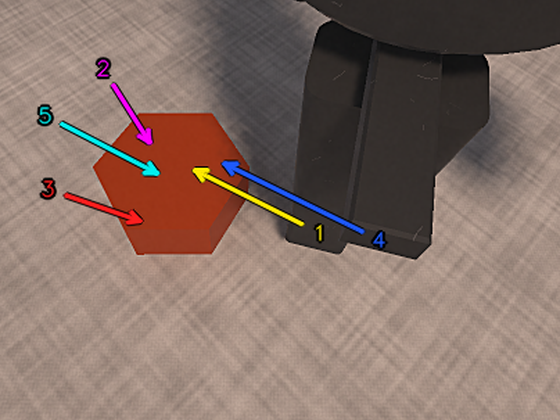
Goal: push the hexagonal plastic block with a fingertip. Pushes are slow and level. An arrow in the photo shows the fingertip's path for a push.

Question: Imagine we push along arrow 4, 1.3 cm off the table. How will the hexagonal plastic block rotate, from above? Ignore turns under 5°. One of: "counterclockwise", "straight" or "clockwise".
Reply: counterclockwise
